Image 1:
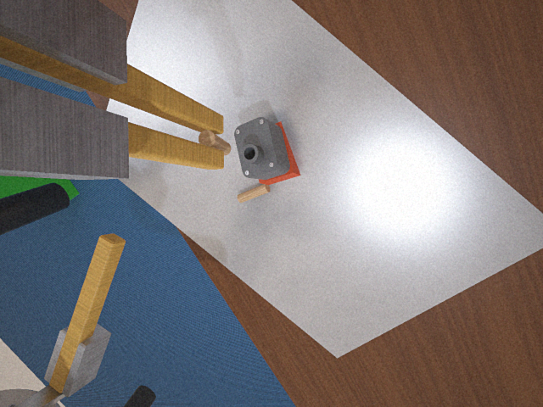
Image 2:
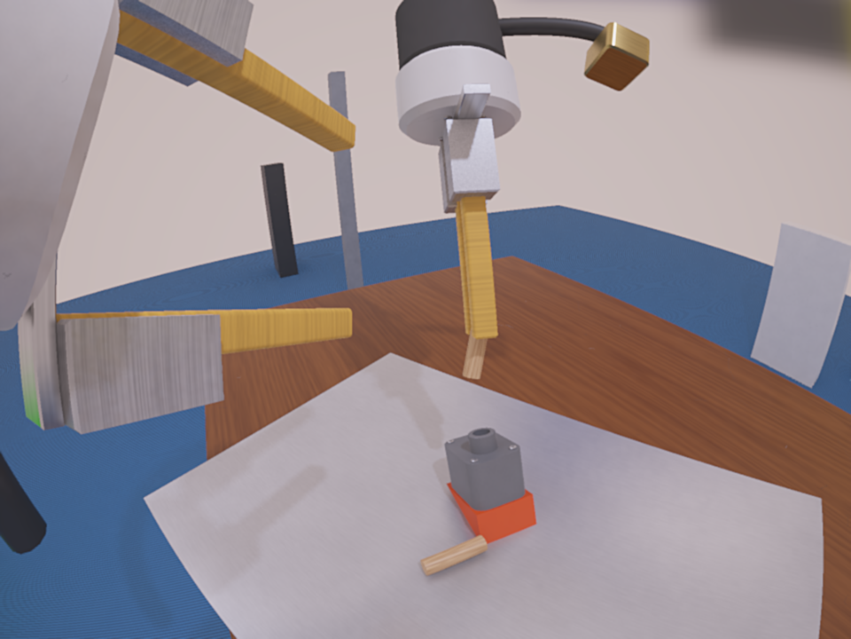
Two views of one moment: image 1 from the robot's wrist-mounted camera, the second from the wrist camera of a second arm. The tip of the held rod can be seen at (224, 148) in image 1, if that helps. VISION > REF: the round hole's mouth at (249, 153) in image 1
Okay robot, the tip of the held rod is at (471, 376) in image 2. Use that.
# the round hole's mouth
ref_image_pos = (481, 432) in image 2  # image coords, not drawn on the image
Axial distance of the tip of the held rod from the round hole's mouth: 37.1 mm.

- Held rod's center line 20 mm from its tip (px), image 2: (477, 344)
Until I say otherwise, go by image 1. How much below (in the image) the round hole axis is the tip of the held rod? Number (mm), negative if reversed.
1.7
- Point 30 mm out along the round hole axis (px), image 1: (230, 148)
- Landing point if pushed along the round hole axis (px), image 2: (480, 433)
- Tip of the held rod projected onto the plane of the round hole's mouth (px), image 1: (248, 155)
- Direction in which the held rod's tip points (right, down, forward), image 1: [0.10, -0.05, 0.99]
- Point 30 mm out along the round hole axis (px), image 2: (474, 387)
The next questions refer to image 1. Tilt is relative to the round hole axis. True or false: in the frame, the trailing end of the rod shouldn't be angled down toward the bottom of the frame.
False
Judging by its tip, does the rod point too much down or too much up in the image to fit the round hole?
down
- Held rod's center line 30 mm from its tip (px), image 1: (211, 141)
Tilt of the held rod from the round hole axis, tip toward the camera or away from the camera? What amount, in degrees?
Away, 19 deg
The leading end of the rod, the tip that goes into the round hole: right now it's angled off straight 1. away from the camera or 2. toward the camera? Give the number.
1
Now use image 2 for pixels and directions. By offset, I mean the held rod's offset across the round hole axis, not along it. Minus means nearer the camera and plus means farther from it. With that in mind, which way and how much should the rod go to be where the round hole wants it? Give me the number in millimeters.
+1.6 mm
